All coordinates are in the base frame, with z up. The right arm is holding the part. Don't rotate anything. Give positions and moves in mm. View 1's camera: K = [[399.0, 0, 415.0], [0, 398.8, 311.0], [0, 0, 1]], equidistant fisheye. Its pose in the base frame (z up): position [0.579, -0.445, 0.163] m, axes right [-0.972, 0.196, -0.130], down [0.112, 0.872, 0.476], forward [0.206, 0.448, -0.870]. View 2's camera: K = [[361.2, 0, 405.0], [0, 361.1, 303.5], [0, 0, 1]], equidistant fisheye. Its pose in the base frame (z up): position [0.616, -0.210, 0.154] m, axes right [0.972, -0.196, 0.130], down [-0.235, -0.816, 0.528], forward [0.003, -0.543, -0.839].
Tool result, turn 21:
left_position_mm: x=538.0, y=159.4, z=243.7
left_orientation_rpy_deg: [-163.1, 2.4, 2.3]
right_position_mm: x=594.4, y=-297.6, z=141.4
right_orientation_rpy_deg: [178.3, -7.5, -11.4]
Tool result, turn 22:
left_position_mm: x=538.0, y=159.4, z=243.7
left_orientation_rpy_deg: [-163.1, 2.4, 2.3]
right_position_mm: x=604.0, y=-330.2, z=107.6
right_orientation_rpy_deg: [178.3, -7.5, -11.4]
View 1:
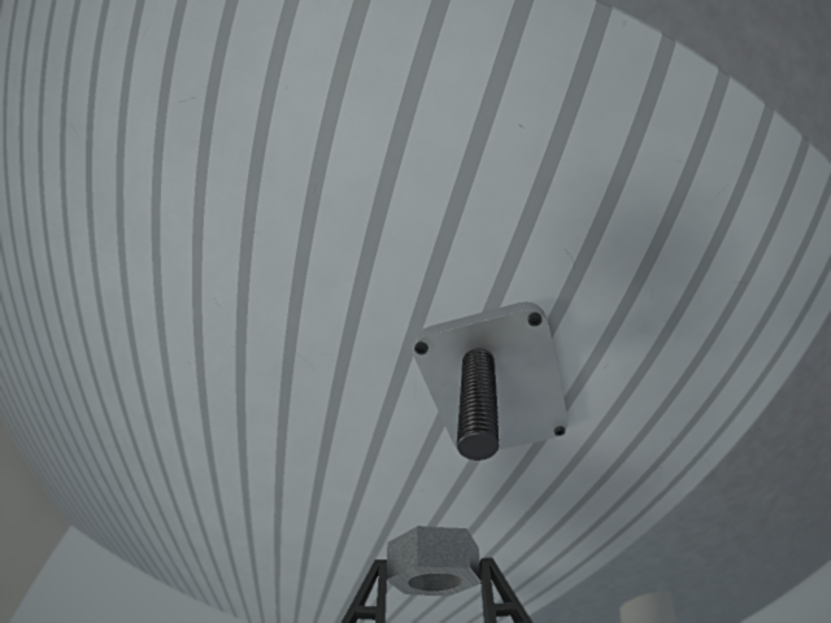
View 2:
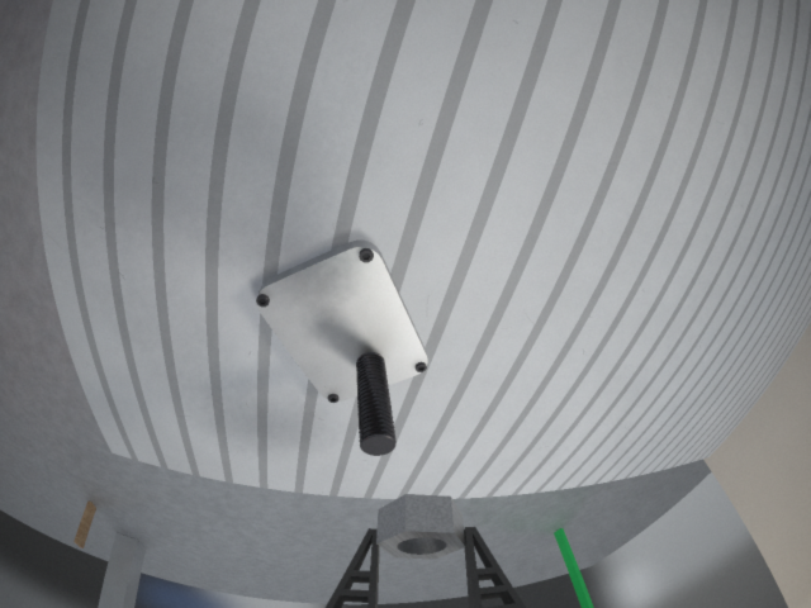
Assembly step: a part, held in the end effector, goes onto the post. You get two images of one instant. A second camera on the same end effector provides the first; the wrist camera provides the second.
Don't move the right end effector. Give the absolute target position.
x=604.0, y=-330.2, z=107.6
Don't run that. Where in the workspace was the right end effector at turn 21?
x=594.4, y=-297.6, z=141.4
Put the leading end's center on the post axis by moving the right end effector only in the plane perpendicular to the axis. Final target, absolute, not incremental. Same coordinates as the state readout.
x=590.4, y=-336.3, z=107.6
